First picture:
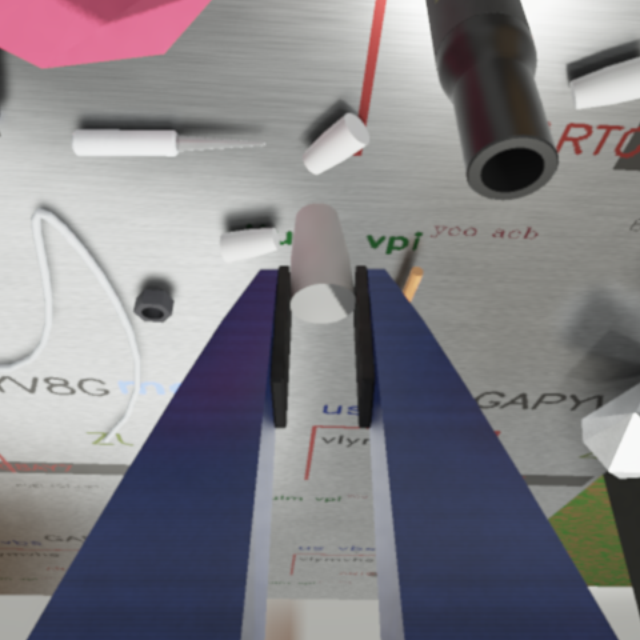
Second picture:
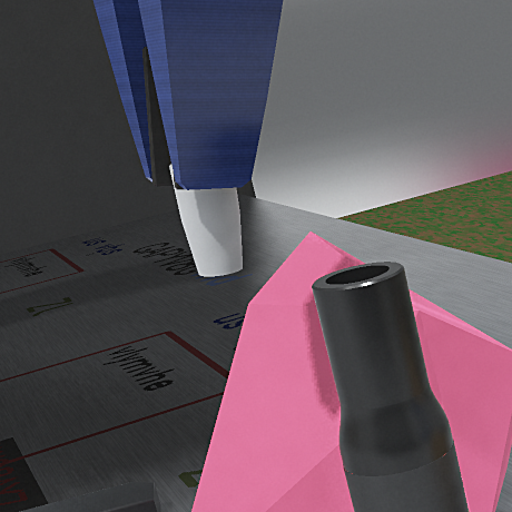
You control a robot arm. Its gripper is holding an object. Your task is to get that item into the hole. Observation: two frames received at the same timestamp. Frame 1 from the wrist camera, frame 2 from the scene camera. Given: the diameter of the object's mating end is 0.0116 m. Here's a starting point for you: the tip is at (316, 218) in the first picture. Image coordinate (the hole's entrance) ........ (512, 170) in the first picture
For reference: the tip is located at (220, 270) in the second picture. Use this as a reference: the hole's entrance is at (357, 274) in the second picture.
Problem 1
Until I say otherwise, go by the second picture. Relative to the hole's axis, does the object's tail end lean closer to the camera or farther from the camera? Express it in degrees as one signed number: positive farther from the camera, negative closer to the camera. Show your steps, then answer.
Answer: If it were straight, the object would be seen about 79° from end-on
It's seen about 77° from end-on
Its tail end leans 79 - 77 = 2° closer to the camera, so its tip points farther from the camera
Final answer: -2
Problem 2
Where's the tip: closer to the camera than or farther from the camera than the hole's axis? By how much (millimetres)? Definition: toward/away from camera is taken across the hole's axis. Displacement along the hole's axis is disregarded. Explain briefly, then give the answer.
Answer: The second picture: tip at (220, 270), hole at (357, 274)
The first picture: tip at (316, 218), hole at (512, 170)
Let g be the gap along the axis, d the offset away from the second picture's camera, and s the offset to the right in the second picture
s ≈ -25.2 mm
In the second picture it looks 6.7 mm out along the axis: 0.98 g + 0.21 d + 0.01 s = 6.7
In the first picture it looks -39.8 mm across the axis (right is positive): -0.74 d + 0.67 s = -39.8
Solving: g = 0.5 mm, d = 31.0 mm
Final answer: 31.0 mm farther
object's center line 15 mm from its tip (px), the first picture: (321, 273)
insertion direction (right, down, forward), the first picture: [0.00, -0.80, 0.59]
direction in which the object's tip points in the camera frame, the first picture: [-0.06, -0.77, 0.64]
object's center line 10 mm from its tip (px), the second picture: (212, 222)
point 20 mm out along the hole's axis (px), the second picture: (332, 168)
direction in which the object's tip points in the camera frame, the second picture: [0.10, 0.94, 0.33]
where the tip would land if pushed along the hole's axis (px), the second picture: (221, 273)
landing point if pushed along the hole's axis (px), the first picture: (316, 216)
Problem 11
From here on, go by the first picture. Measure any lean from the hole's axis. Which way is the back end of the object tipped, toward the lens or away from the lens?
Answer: Toward the lens
